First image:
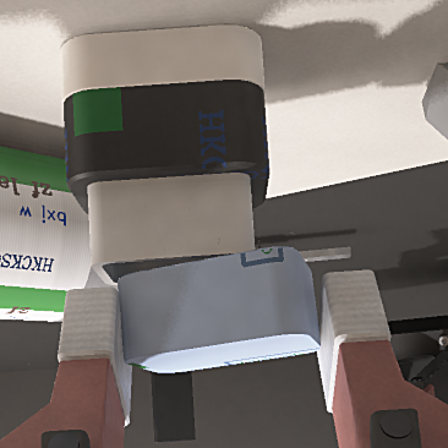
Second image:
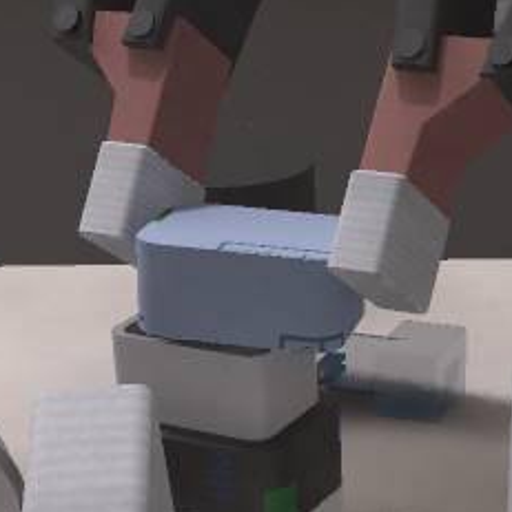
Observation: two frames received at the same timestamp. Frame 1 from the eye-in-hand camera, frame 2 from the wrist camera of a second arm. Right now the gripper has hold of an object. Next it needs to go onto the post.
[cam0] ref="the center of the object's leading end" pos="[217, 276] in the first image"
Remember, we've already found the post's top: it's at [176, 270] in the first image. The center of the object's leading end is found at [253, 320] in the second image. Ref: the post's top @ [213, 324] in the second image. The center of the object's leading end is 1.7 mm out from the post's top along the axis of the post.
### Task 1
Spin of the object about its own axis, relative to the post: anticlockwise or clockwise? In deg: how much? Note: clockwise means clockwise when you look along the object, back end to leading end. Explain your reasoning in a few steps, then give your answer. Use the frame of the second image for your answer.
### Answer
Across its leading end, its midline runs from [154, 309] to [354, 331]
Matched to the post, that would run from [166, 302] to [344, 339]
So it's rolled about 15° anticlockwise
=> Anticlockwise, 15°
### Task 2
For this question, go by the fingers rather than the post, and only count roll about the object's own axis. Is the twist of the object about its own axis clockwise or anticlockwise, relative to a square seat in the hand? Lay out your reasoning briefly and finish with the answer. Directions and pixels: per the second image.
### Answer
Across its leading end, its midline runs from [154, 309] to [354, 331]
Square in the fingers, that would run from [166, 302] to [344, 340]
So it's rolled about 15° anticlockwise
=> Anticlockwise
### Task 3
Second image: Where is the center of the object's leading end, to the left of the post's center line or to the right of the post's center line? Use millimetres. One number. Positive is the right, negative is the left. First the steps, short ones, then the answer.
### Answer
Leading end at [253, 320], post at [213, 324]
Gap along the axis ≈ 1.7 mm
Pushed straight on, it lands at [253, 330]
Its miss has a component of 40.2 px to the right
Scale that way ≈ 6.03 px/mm
Offset = 40.2 / 6.03 = 6.7 mm
=> 6.7
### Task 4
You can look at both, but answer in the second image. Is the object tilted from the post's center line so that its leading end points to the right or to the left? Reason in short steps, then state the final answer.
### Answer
Leading end at [253, 320]
10 mm back along its center line: [253, 262]
If it were straight, that would be at [249, 262]
The difference has a component of 4.1 px to the right
At about 6.18 px/mm, that's 4.1 / 6.18 = 0.7 mm
Its back end leans asin(0.7 / 10) = 4° that way, so its leading end points to the left
=> Left
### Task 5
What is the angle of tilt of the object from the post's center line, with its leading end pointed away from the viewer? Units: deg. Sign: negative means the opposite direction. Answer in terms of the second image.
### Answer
-1
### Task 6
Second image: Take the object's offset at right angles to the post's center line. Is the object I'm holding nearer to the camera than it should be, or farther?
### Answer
It's nearer than it should be.
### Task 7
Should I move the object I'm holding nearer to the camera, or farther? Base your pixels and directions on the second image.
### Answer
I should move it farther.
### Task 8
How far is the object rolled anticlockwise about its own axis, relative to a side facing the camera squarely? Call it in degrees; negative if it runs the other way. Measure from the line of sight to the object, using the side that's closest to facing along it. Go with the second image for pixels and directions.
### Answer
-16
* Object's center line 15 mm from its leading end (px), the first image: [225, 353]
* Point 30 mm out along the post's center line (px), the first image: [185, 427]
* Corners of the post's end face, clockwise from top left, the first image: [87, 262], [256, 251], [252, 276], [107, 286]
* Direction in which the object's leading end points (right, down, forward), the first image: [-0.11, -0.98, 0.16]
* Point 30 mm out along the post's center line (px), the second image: [200, 146]
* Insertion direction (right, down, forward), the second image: [0.04, 0.88, 0.48]
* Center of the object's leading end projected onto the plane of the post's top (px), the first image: [216, 267]
